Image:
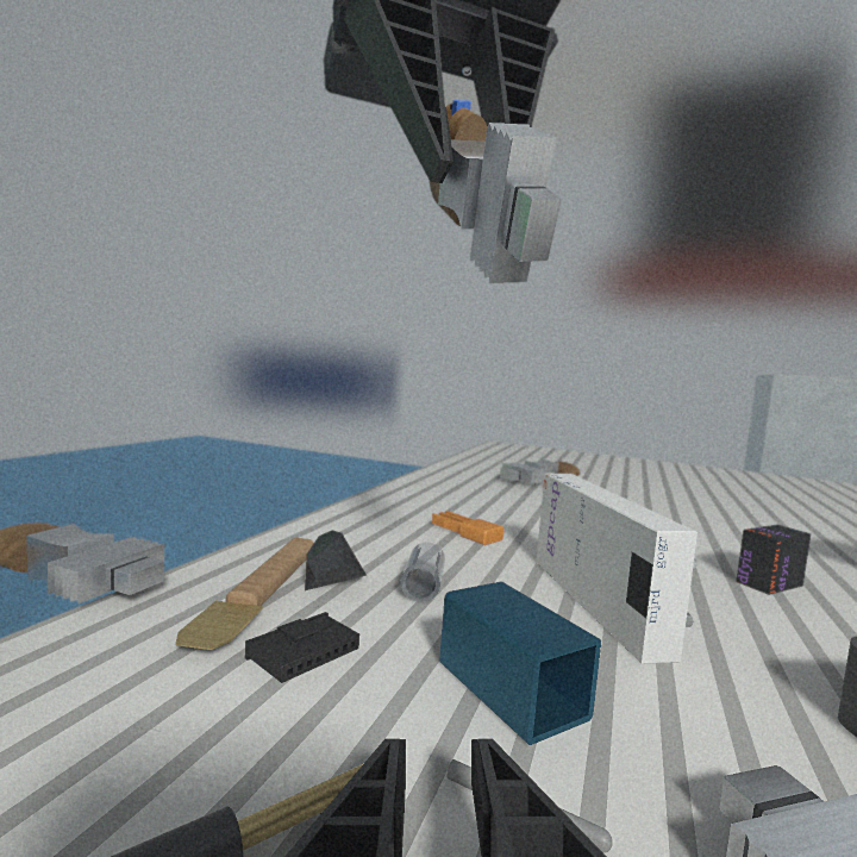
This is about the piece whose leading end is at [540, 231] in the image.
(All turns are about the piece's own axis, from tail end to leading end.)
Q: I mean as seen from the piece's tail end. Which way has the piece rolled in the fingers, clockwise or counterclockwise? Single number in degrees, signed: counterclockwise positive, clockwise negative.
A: -9
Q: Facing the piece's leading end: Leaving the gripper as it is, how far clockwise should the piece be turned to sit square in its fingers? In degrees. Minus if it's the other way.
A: 9
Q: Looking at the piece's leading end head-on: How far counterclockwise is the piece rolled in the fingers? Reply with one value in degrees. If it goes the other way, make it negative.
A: 9
